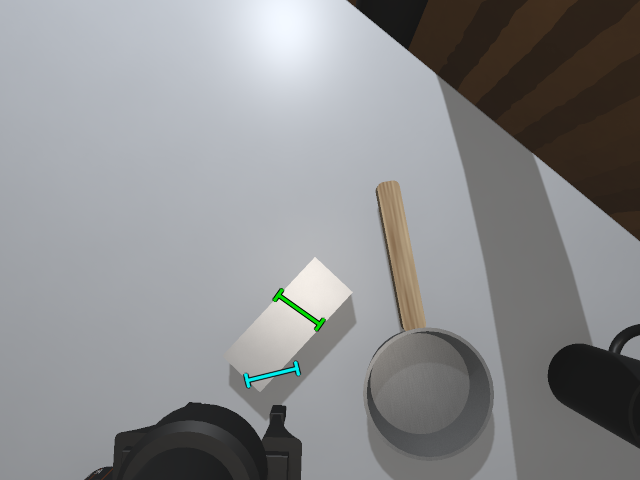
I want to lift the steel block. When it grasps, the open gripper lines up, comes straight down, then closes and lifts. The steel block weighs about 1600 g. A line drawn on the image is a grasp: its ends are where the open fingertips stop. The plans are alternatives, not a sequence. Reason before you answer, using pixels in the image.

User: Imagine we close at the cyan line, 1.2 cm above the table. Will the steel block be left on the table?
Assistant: Open fingertips: [247, 380] and [297, 368]
Way in: clear.
The fingers overlap it by 2.0 cm from their tips.
They meet a corner or a slope.
That's too steep for friction to hold.
Answer: Yes.

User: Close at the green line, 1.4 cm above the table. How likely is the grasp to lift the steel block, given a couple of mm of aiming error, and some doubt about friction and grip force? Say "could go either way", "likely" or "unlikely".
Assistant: Open fingertips: [278, 295] and [319, 324]
Way in: a finger hits the steel block at [322, 325].
Answer: unlikely
